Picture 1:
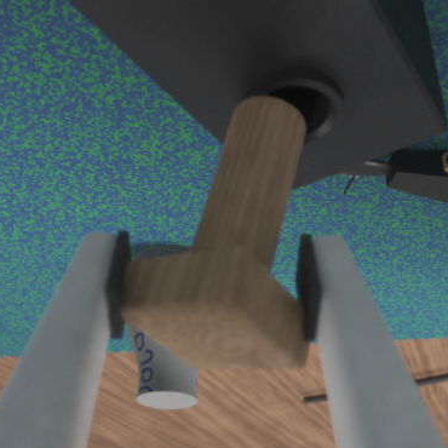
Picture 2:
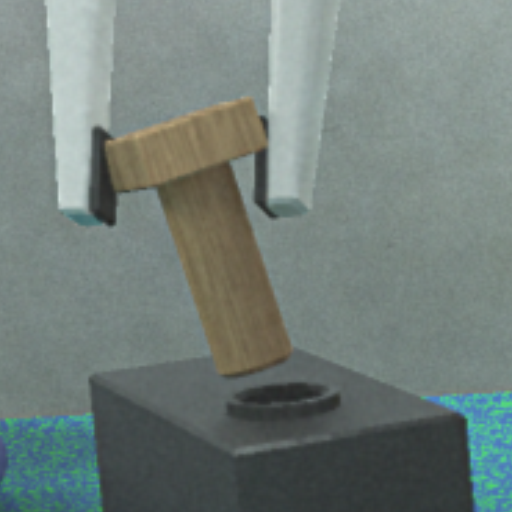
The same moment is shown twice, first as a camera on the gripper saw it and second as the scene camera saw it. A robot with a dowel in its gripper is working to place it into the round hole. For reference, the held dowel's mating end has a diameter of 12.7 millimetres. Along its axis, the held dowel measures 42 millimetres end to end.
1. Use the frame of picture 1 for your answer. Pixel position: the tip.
(270, 119)
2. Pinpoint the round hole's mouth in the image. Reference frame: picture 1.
(292, 117)
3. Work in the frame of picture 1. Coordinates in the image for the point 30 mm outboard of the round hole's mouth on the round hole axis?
(301, 263)
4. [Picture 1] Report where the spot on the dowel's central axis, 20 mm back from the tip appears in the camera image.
(243, 213)
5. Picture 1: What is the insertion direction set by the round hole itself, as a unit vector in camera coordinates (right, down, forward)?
[0.01, -0.89, 0.45]
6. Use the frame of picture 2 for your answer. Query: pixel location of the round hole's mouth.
(281, 393)
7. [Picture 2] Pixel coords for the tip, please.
(257, 368)
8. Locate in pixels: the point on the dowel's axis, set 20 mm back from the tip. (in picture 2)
(218, 251)
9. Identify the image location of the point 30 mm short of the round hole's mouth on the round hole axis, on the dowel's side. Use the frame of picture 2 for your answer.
(263, 209)
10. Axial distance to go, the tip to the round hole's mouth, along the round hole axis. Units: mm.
4 mm
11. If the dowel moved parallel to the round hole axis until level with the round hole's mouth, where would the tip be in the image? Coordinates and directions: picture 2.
(259, 389)
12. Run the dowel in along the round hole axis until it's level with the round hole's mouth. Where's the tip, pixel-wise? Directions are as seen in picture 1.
(269, 103)
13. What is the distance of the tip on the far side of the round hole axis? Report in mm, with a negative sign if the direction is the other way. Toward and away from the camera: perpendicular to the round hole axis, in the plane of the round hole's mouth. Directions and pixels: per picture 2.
4
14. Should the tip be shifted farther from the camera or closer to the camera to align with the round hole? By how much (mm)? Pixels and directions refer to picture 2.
4 mm closer
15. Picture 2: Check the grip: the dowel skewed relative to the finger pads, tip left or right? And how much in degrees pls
13.7° right
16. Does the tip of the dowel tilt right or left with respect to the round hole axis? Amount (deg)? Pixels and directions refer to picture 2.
13.2° right
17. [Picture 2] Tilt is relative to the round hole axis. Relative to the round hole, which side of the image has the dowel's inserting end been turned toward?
Right
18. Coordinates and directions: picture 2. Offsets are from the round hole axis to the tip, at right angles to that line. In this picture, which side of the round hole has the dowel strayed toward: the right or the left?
It has strayed toward the left.
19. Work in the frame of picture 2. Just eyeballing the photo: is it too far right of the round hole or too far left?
It's too far left.
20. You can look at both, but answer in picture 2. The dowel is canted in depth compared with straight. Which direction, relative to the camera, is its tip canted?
Toward the camera
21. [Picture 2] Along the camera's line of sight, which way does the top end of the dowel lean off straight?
Away from the camera
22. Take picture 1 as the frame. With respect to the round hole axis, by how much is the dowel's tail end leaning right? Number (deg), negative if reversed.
-13.6
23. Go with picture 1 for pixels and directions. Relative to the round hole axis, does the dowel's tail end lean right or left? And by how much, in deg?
13.6° left
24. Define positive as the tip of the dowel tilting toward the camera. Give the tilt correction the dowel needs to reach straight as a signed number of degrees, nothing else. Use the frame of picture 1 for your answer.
1.8
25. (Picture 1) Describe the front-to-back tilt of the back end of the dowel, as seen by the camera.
Leaning toward the camera
